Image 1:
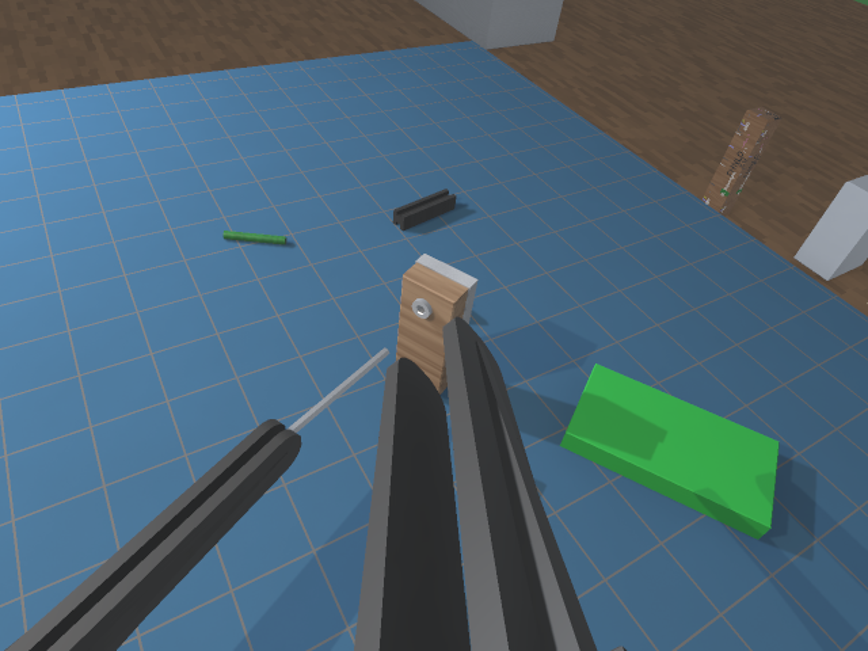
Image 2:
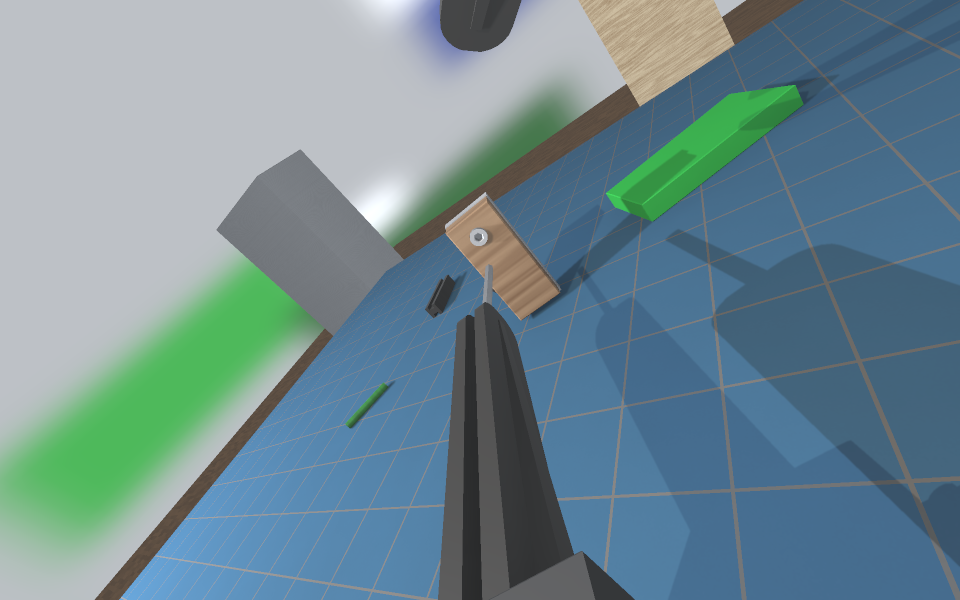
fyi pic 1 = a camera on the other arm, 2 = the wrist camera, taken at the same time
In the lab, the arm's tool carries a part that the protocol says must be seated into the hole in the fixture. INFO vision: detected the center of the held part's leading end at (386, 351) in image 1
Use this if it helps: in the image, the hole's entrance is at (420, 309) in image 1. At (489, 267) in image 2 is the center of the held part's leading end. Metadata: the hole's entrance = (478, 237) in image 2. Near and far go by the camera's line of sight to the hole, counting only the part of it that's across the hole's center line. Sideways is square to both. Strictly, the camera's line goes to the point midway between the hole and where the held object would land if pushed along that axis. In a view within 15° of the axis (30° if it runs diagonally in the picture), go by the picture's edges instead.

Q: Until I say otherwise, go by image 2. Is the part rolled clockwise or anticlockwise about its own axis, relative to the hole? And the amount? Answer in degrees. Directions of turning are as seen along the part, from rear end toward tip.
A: Hard to tell from this view: somewhere between 26° clockwise and 7° anticlockwise. A closer look or another angle would help.
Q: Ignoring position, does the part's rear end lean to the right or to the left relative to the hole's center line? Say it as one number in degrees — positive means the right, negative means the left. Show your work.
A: Tip at (489, 267)
30 mm back along its center line: (488, 290)
If it were straight, that would be at (492, 291)
The difference has a component of 4.6 px to the left
At about 2.23 px/mm, that's 4.6 / 2.23 = 2.1 mm
Its rear end leans asin(2.1 / 30) = 4° that way, so its tip points to the right
Answer: -4
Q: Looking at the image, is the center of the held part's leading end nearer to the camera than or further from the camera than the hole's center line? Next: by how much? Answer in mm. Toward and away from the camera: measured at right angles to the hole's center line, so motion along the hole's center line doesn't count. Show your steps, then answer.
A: Image 2: tip at (489, 267), hole at (478, 237)
Image 1: tip at (386, 351), hole at (420, 309)
Let g be the gap along the axis, d the offset away from image 2's camera, and s the offset to the right in image 2
s ≈ 3.5 mm
In image 2 it looks 15.9 mm out along the axis: 0.28 g + 0.96 d - 0.02 s = 15.9
In image 1 it looks 24.7 mm out along the axis: 0.78 g + 0.63 d + 0.05 s = 24.7
Solving: g = 23.6 mm, d = 9.8 mm
Answer: Further, 9.8 mm
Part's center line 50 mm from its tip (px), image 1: (310, 415)
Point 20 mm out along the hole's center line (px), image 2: (479, 248)
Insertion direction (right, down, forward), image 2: [-0.03, -0.42, 0.91]
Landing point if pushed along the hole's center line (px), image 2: (487, 253)
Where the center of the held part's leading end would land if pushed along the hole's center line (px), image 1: (415, 322)
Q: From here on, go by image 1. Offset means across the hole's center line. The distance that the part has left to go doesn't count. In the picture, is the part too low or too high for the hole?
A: It's too low in the picture.
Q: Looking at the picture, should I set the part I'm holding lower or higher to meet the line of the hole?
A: higher
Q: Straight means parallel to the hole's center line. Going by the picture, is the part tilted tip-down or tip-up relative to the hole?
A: tip-down
